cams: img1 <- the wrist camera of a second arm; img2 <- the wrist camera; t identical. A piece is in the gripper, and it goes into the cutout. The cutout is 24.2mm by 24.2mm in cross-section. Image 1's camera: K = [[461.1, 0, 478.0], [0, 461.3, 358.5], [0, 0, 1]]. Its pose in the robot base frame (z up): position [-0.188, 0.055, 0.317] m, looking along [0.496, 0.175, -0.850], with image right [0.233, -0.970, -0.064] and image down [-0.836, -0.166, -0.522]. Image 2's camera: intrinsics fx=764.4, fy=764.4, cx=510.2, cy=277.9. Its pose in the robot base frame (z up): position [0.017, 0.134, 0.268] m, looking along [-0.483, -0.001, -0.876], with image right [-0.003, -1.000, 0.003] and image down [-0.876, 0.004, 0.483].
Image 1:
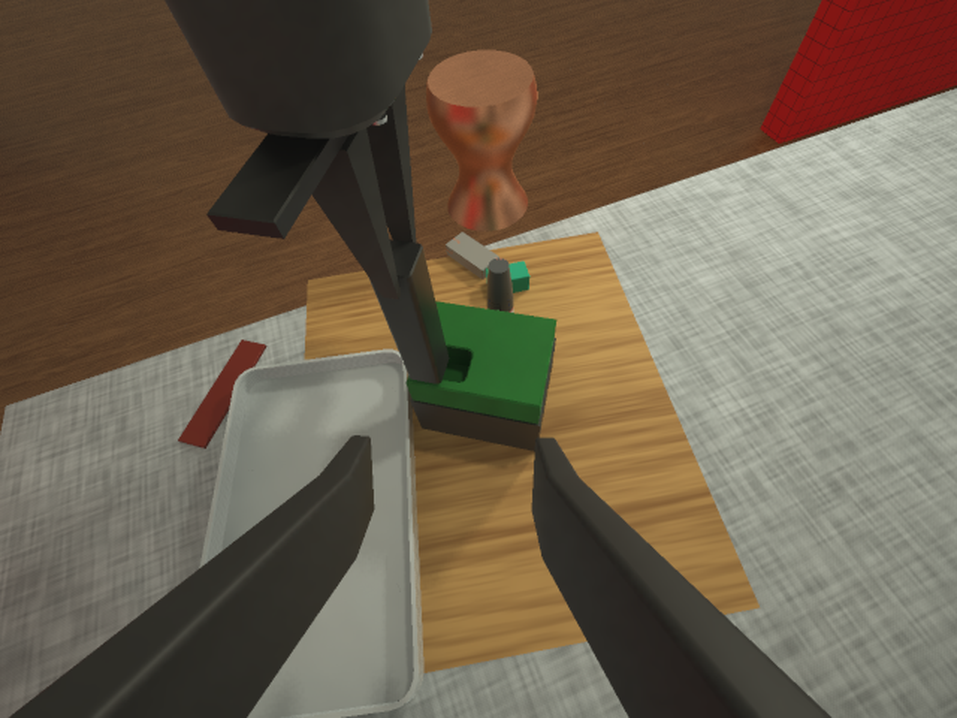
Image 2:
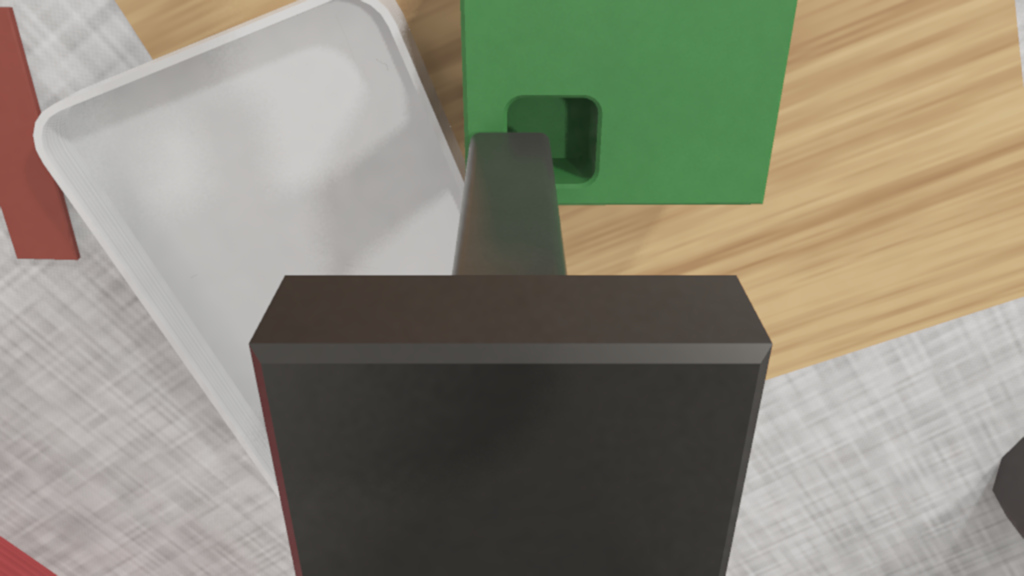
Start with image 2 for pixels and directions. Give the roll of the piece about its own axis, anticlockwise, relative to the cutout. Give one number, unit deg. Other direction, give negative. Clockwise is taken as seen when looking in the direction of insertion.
-0.1

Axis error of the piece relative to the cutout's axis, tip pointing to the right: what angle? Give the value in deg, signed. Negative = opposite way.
0.2

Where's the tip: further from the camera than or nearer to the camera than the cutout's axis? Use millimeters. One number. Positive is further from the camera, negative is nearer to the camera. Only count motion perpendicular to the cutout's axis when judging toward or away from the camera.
5.7

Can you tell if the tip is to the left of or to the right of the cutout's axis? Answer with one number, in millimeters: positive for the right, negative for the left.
-11.9

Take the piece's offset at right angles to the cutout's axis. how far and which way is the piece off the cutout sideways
11.9 mm left

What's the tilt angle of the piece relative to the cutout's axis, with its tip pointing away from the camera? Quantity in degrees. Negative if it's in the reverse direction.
-0.4
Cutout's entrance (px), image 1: (450, 363)
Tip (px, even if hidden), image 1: (429, 367)
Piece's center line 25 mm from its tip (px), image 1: (422, 345)
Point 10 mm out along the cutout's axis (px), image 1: (448, 354)
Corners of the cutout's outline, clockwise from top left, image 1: (437, 344), (473, 350), (463, 383), (426, 376)
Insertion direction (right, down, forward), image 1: [0.06, 0.52, 0.85]
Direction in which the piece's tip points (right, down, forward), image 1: [0.07, 0.52, 0.85]
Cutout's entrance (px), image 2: (552, 143)
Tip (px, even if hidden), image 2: (509, 169)
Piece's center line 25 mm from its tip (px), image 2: (509, 206)
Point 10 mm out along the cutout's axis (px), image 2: (554, 155)
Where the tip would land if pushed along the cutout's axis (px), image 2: (509, 166)
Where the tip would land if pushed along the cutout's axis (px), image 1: (429, 369)

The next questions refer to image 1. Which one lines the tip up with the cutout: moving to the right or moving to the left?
Right

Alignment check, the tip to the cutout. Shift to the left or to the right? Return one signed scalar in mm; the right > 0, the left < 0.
13.2
